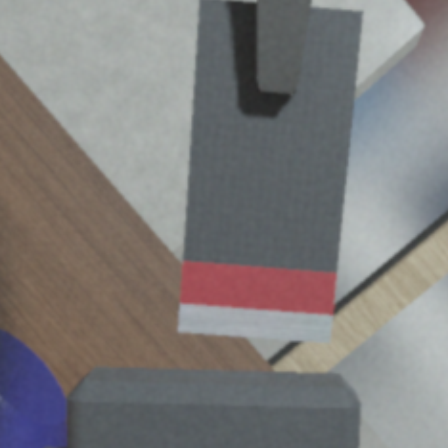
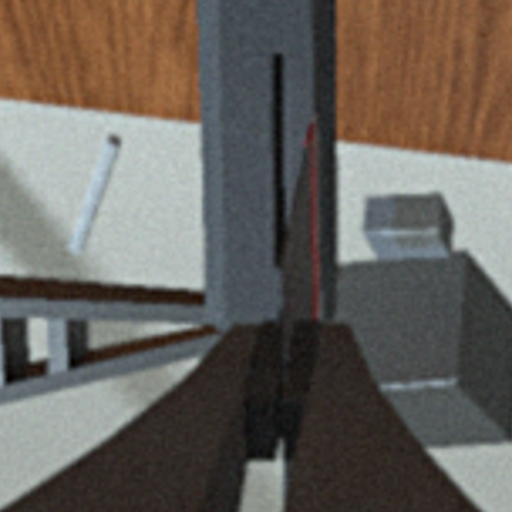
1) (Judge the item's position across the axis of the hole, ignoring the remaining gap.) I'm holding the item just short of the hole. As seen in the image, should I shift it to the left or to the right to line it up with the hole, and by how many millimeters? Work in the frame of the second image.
To the left, 4 mm
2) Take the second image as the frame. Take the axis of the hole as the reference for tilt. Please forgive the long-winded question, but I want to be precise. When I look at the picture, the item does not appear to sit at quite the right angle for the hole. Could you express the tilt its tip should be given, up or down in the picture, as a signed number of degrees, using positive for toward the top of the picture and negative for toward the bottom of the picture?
-3°
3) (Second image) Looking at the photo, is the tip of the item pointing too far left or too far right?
It's pointing too far right.
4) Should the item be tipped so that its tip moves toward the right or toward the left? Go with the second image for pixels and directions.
Its tip should move toward the left.
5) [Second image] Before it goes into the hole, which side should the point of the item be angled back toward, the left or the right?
It should be angled back toward the left.
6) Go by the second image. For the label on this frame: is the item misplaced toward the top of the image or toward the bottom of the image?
Bottom
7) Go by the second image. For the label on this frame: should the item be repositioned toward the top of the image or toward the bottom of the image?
Top
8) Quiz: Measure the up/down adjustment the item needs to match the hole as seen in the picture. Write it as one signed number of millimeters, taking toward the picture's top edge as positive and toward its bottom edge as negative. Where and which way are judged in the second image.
+5 mm
